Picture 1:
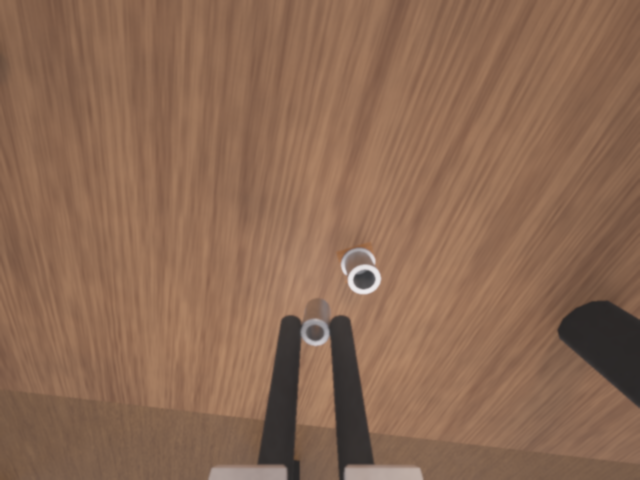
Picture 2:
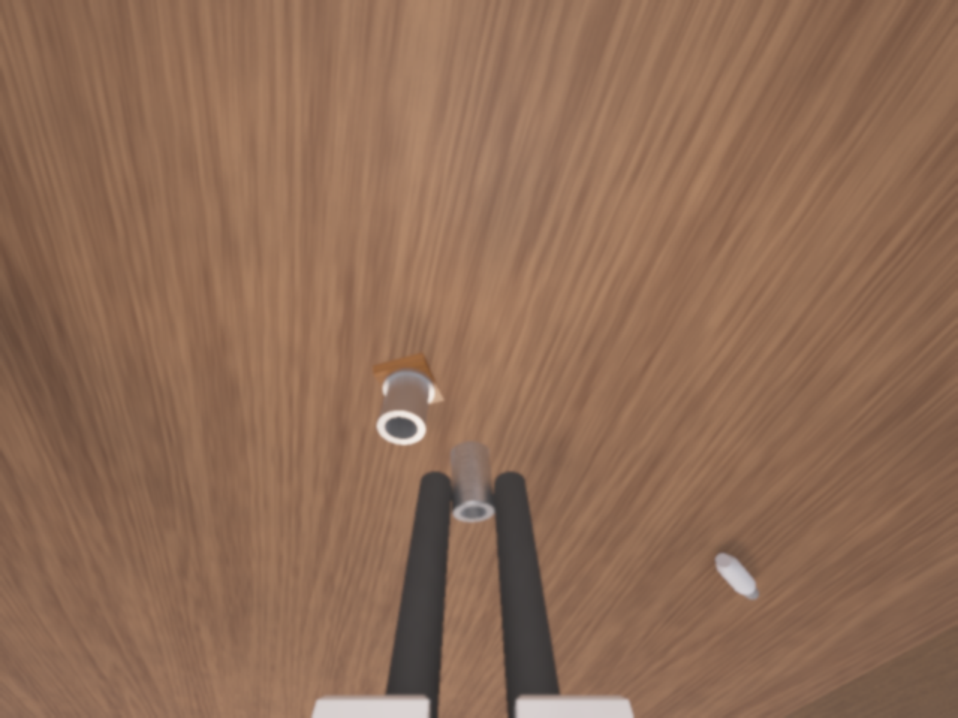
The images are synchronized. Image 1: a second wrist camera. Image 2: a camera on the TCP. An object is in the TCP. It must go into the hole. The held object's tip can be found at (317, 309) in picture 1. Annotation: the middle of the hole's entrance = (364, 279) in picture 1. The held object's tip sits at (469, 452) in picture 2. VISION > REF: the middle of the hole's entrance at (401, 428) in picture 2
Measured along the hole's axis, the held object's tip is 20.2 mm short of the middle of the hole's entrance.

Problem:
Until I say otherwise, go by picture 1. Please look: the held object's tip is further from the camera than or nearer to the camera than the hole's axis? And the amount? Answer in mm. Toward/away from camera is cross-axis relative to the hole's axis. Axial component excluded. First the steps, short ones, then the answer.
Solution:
Picture 1: leading end at (317, 309), hole at (364, 279)
Picture 2: leading end at (469, 452), hole at (401, 428)
Let g be the gap along the axis, d the offset away from picture 1's camera, and s the offset to the right in picture 1
s ≈ -30.6 mm
In picture 1 it looks 7.0 mm out along the axis: 0.49 g + 0.86 d + 0.17 s = 7.0
In picture 2 it looks 4.5 mm out along the axis: 0.74 g - 0.61 d + 0.29 s = 4.5
Solving: g = 20.3 mm, d = 2.6 mm
Final answer: Further, 2.6 mm

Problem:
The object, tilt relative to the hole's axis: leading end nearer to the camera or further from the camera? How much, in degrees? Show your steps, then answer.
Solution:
Leading end at (317, 309)
20 mm back along its center line: (315, 329)
If it were straight, that would be at (318, 333)
The difference has a component of 4.0 px nearer to the camera
At about 1.7 px/mm, that's 4.0 / 1.7 = 2.4 mm
Its rear end leans asin(2.4 / 20) = 7° that way, so its leading end points further from the camera
Final answer: Further, 7°
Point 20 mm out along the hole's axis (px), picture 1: (370, 296)
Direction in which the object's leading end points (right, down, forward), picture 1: [0.06, -0.23, 0.97]
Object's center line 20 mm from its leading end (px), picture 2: (473, 503)
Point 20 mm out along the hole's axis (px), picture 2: (393, 466)
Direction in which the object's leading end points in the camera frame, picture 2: [-0.06, -0.69, 0.72]
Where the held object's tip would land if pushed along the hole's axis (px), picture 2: (470, 414)
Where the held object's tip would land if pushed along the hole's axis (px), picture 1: (317, 291)

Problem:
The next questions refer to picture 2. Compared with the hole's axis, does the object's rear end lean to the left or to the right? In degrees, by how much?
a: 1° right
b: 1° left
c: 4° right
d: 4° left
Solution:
c

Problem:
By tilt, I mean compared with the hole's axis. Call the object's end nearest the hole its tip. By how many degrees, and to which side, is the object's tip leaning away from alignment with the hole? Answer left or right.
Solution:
4 degrees, left
